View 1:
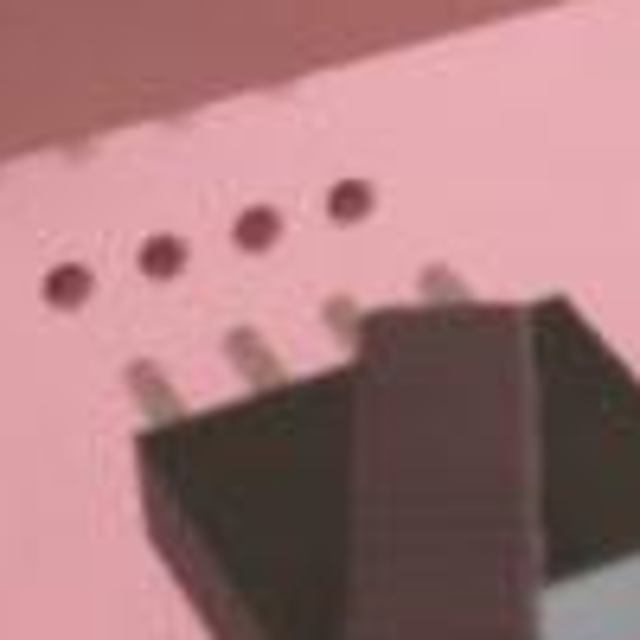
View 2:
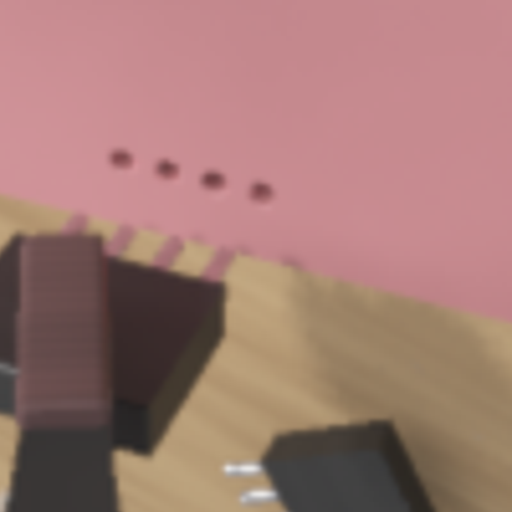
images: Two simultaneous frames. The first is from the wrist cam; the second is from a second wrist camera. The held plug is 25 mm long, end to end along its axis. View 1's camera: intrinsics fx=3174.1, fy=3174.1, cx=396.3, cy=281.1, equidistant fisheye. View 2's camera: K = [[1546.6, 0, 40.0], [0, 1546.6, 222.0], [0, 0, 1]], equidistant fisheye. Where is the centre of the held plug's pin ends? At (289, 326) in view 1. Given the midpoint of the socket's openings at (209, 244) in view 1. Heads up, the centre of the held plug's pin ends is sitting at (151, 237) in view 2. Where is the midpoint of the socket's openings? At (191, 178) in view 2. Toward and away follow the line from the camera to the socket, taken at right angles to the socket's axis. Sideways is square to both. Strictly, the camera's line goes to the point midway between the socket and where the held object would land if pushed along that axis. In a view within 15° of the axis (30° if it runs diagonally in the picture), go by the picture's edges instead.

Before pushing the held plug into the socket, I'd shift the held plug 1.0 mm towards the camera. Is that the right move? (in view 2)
Yes. It's already straight, so go ahead.
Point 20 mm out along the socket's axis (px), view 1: (377, 467)
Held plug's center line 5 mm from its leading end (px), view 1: (332, 382)
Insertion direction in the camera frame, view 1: [-0.42, -0.51, 0.75]
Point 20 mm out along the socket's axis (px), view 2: (109, 293)
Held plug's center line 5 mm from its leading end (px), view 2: (130, 266)
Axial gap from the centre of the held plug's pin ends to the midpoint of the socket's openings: 9.5 mm
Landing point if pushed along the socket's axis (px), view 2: (188, 185)
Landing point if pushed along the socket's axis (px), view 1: (213, 226)
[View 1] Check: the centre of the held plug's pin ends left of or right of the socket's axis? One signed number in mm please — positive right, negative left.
0.7
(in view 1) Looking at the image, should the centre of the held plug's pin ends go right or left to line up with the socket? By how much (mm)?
Left, 0.7 mm
